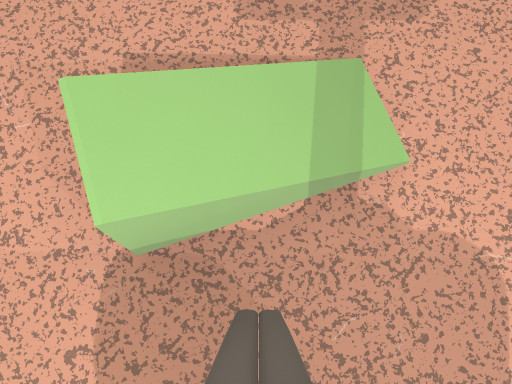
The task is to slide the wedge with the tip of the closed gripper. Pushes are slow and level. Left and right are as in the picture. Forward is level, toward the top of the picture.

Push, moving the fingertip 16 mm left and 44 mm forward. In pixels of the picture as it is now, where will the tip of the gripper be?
[206, 179]

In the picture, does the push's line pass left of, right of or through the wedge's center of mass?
Left of it

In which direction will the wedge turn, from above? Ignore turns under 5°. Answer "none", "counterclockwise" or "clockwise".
clockwise
